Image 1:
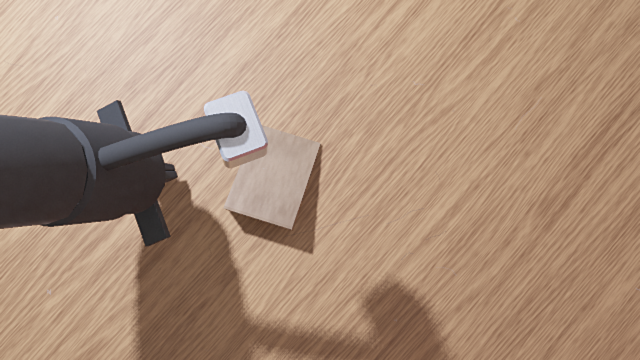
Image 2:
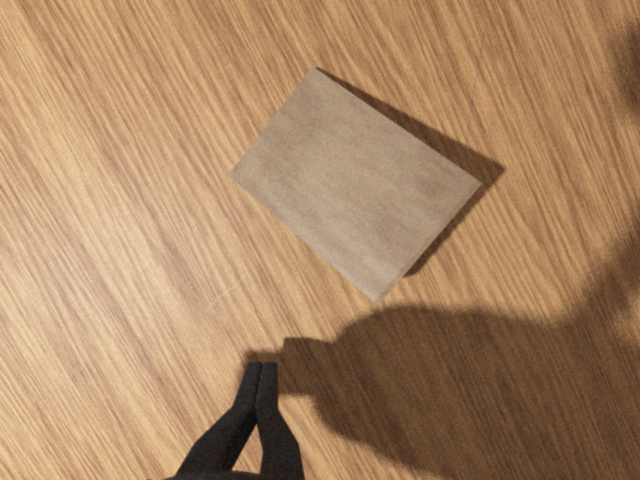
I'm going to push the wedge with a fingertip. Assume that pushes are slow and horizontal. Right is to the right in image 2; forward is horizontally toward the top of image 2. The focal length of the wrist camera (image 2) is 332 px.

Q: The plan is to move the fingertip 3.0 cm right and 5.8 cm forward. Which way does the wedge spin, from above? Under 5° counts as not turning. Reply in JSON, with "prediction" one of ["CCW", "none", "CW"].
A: {"prediction": "none"}
